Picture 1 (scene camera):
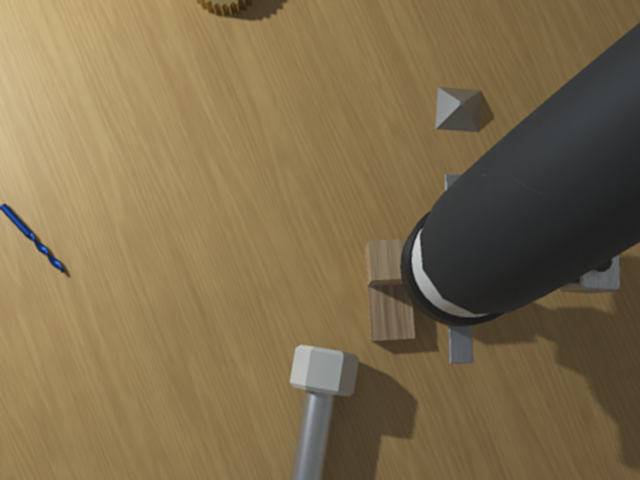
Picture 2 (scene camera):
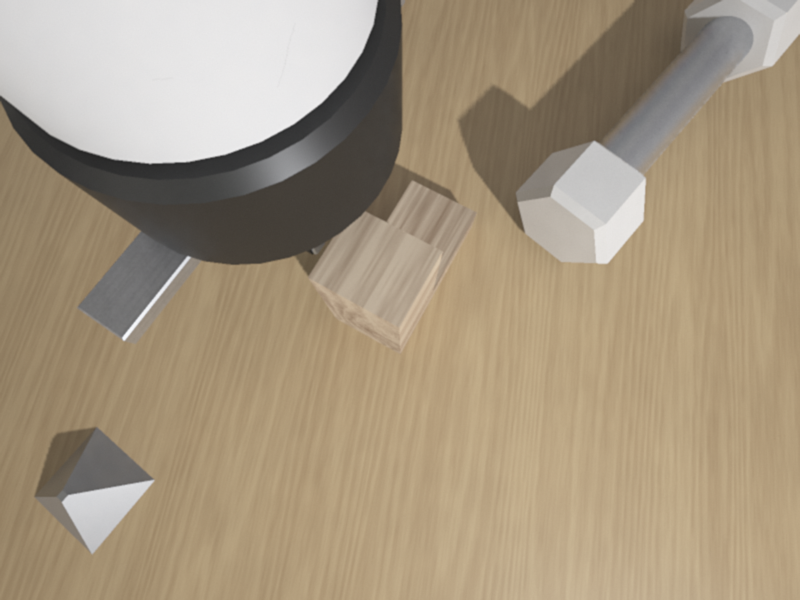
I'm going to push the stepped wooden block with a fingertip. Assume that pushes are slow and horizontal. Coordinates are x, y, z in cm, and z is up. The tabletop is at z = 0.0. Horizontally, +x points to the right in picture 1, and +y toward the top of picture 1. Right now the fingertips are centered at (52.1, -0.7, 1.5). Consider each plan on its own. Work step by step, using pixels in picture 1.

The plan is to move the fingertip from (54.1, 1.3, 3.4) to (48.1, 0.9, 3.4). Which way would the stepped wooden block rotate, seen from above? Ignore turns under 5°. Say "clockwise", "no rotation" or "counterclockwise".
Center of mass: (389, 276)
Path: (474, 248) to (394, 254)
Looking along the push, its line passes 1.5 cm right of the center of mass.
Pushing on the right turns it counterclockwise.
Answer: counterclockwise

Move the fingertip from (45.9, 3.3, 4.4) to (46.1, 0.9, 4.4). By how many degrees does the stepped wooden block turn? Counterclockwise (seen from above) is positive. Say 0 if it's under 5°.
Center of mass: (389, 276)
Path: (365, 220) to (369, 252)
Looking along the push, its line passes 1.5 cm right of the center of mass.
Pushing on the right turns it counterclockwise.
Answer: 10

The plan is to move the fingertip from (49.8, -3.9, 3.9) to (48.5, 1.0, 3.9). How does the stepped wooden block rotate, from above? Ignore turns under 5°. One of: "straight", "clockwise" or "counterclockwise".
Center of mass: (389, 276)
Path: (419, 317) to (400, 251)
Looking along the push, its line passes 1.1 cm right of the center of mass.
Pushing on the right turns it counterclockwise.
Answer: counterclockwise
